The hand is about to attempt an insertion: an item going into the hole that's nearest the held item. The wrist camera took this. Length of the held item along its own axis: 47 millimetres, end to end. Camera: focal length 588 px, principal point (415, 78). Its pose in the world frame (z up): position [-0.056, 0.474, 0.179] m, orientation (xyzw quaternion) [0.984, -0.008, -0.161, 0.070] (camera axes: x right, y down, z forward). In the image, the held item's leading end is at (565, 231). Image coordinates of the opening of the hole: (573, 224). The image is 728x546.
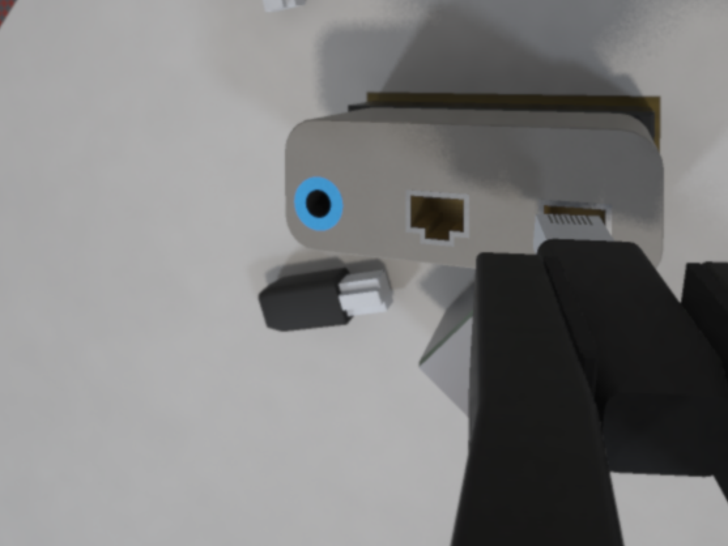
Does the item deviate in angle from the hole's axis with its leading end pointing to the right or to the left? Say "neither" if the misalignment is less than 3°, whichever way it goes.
left

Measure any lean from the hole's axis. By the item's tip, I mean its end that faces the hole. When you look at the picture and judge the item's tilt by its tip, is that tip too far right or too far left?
The tip is too far left.

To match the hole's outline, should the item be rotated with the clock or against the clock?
against

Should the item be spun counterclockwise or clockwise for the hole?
Counterclockwise

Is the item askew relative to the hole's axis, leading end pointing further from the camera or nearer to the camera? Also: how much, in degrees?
nearer, 6°

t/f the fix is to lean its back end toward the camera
true

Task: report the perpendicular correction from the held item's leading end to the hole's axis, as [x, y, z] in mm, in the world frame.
[0.8, -1.9, 0.2]

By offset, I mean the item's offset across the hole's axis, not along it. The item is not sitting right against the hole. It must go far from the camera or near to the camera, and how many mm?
Far from the camera, by 2 mm.

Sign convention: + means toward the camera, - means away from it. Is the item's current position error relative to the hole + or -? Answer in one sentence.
The error is +.

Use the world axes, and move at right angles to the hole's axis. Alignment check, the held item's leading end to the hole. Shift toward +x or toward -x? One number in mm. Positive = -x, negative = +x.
-1

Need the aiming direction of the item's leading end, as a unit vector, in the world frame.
[-0.29, 0.07, -0.95]
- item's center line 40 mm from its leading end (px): (641, 386)
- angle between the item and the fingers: 0°
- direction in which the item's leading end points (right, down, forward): [0.02, -0.21, 0.98]
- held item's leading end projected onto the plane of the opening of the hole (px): (569, 215)
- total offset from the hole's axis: 2 mm
